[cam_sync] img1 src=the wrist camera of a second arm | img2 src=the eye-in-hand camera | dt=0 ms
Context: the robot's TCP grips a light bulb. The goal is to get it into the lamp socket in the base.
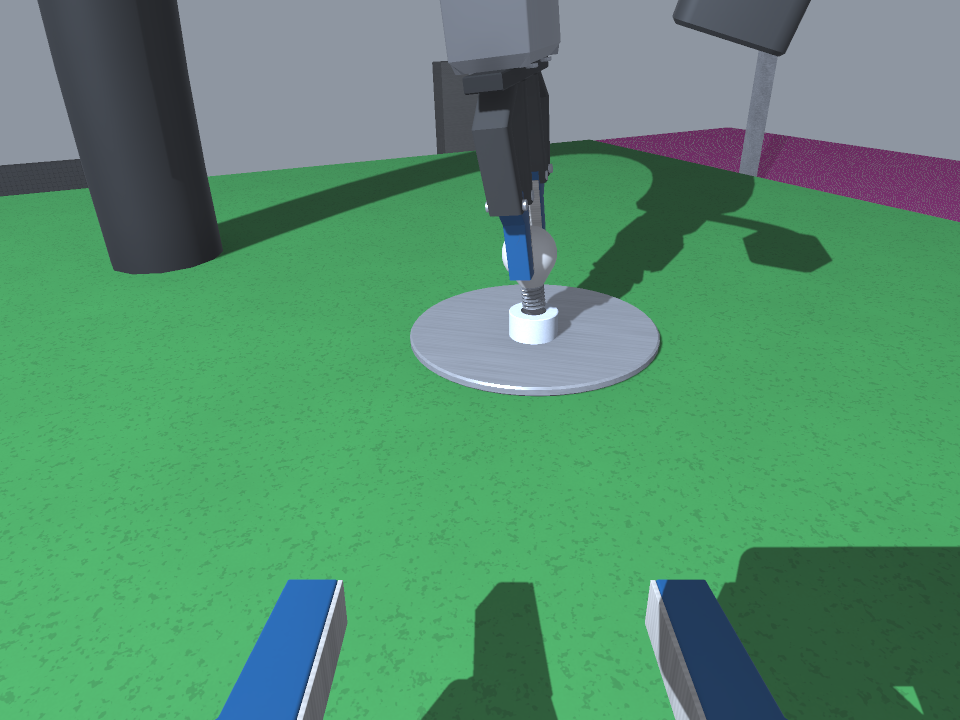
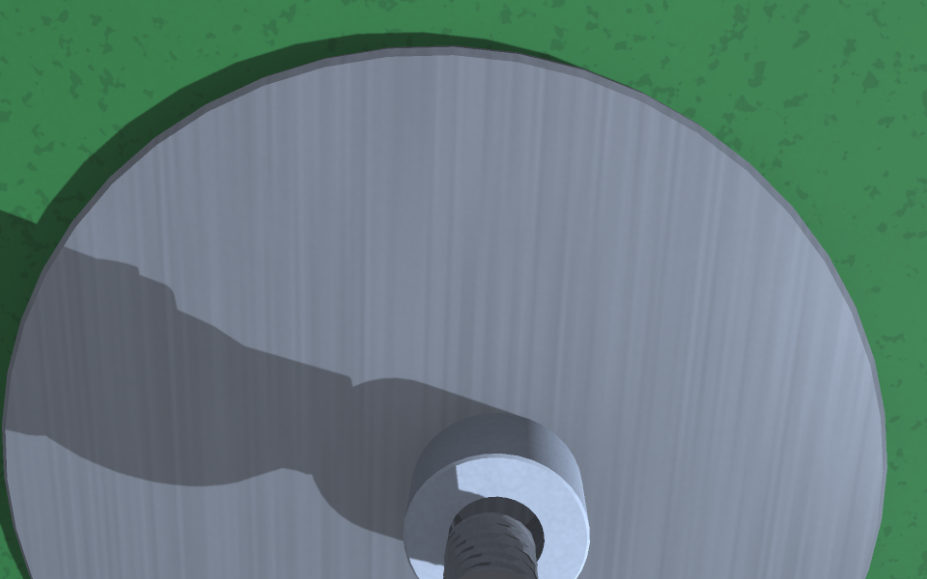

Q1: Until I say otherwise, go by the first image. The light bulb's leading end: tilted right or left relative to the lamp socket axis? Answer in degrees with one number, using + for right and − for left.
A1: 5
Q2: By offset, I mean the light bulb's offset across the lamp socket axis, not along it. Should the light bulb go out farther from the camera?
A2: No
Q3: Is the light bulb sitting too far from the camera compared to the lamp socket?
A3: Yes
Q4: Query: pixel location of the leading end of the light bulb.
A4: [534, 305]
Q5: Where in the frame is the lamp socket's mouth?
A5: [533, 310]
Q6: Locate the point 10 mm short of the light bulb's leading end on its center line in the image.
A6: [532, 287]
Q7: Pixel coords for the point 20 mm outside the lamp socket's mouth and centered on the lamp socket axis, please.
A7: [534, 272]
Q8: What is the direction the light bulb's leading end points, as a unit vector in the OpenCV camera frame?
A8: [0.12, 0.88, 0.46]
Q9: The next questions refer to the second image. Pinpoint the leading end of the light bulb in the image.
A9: [489, 547]
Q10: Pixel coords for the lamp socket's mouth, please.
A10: [496, 539]
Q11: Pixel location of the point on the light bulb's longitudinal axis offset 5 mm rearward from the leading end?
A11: [490, 572]
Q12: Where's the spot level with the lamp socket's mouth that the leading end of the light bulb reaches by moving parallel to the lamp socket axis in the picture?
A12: [490, 539]
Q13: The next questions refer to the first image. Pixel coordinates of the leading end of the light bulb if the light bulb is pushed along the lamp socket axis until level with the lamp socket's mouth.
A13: [533, 309]
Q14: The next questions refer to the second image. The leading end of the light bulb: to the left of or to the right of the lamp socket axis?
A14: Left
